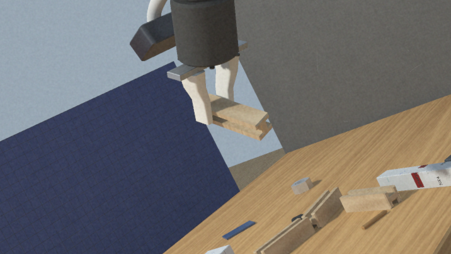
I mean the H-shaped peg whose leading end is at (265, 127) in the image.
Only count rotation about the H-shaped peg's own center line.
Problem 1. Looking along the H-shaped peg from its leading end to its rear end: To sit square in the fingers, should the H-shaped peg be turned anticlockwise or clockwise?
clockwise

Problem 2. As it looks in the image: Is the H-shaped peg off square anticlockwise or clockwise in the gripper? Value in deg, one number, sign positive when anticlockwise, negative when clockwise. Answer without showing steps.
+17

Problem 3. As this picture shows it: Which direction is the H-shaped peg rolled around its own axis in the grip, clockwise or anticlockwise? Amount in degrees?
17 degrees anticlockwise

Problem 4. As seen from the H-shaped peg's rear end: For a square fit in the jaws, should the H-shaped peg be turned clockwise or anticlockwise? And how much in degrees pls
17 degrees anticlockwise
